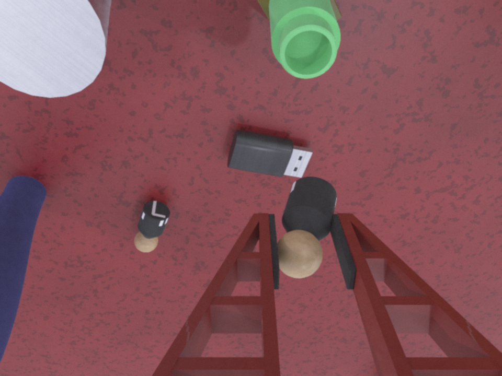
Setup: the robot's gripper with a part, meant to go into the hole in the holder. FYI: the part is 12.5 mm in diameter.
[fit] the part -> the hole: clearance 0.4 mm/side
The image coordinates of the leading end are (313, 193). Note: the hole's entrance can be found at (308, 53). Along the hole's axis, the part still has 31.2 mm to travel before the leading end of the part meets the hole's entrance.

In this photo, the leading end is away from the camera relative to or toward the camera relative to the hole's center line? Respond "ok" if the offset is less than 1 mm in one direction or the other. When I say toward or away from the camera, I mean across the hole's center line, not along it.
away

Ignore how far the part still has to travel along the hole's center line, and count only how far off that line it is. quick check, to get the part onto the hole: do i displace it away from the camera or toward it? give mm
toward the camera, 24.5 mm

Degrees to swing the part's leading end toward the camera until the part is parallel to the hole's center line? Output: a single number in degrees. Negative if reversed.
4.8

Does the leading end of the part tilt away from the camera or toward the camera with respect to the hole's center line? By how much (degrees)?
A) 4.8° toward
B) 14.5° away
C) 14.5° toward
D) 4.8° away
D

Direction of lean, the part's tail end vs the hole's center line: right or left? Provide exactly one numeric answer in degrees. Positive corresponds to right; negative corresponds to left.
-14.8

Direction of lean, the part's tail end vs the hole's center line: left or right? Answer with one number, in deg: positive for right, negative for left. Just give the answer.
-14.8

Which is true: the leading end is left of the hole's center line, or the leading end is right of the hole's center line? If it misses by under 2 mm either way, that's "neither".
left

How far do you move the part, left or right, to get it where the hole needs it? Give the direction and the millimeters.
5.0 mm right

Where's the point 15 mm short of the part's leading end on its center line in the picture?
(303, 233)

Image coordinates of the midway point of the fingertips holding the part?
(302, 222)

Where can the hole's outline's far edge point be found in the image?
(311, 74)

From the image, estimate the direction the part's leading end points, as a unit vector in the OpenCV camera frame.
[0.27, -0.65, 0.71]

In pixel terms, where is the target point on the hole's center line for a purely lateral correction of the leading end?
(321, 116)

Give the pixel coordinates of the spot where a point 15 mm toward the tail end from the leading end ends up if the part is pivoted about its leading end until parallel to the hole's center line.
(320, 235)

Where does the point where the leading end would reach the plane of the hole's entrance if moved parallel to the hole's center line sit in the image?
(303, 125)
